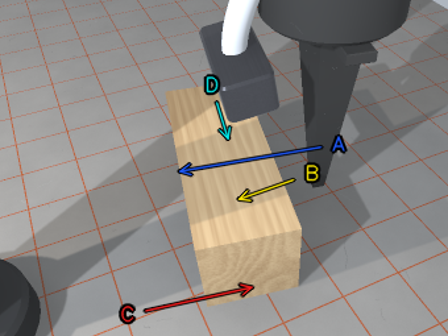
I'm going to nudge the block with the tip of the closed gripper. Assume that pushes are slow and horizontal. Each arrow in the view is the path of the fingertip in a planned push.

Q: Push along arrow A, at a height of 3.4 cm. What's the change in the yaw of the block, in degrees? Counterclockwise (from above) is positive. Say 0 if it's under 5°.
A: 29
